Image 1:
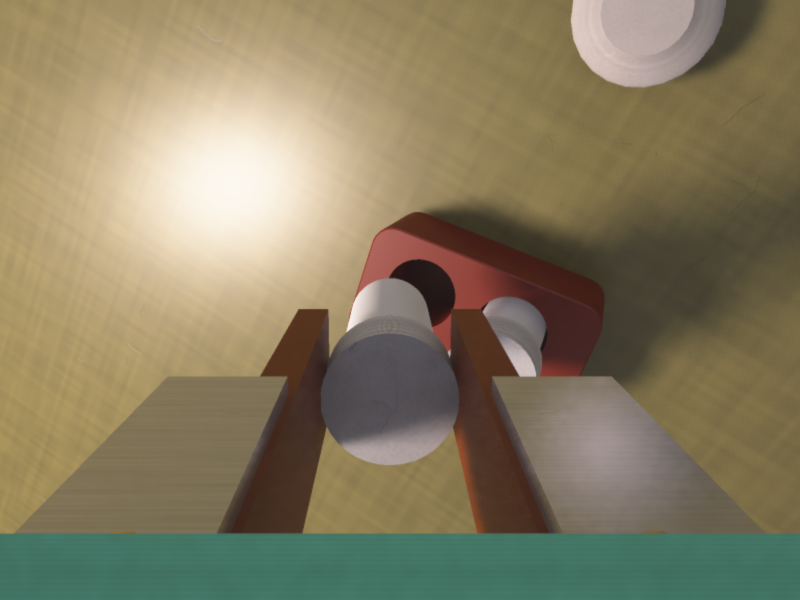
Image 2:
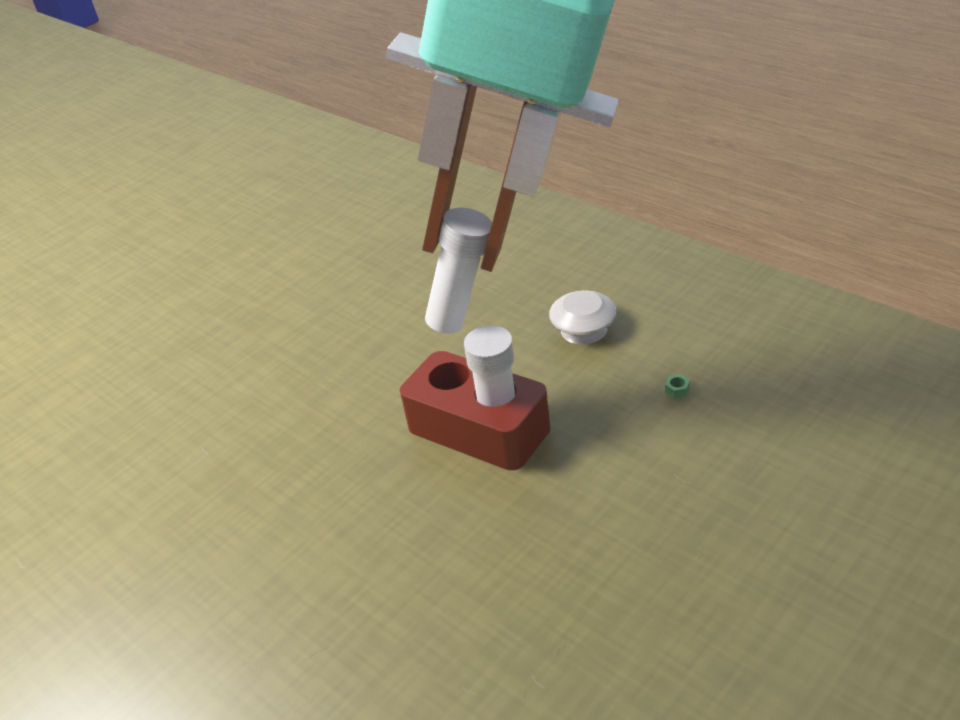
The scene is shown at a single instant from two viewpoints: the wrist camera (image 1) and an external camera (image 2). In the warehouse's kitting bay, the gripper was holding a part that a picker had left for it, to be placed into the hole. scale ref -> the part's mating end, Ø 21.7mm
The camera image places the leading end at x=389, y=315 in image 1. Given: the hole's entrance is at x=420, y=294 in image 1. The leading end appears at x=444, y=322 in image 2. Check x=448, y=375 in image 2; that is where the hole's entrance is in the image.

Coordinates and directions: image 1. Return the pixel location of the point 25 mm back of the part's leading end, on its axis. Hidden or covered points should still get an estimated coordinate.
x=389, y=338
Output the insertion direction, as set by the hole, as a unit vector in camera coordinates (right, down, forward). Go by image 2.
[0.12, 0.75, 0.65]
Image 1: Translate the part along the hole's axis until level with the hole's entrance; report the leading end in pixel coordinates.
x=424, y=281
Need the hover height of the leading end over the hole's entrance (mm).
36.6
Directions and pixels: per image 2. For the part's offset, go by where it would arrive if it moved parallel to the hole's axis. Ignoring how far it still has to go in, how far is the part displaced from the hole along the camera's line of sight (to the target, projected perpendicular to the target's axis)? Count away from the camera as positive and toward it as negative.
+3.7 mm
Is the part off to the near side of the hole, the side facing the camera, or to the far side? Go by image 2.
far
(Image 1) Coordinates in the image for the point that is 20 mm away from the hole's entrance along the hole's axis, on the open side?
x=402, y=312
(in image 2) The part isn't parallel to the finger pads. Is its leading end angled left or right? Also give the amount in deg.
0°
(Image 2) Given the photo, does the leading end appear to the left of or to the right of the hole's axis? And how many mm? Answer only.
2.9 mm right
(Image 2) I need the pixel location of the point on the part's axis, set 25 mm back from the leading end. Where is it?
x=452, y=287
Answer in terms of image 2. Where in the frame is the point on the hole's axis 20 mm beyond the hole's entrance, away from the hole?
x=443, y=349
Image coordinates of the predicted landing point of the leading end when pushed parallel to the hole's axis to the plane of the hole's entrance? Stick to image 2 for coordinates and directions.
x=452, y=370
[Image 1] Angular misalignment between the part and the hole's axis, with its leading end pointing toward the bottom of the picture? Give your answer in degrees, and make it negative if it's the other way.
5
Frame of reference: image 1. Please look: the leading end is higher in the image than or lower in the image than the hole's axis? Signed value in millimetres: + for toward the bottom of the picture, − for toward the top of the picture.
-4.5
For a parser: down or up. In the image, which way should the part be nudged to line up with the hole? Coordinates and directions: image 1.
down
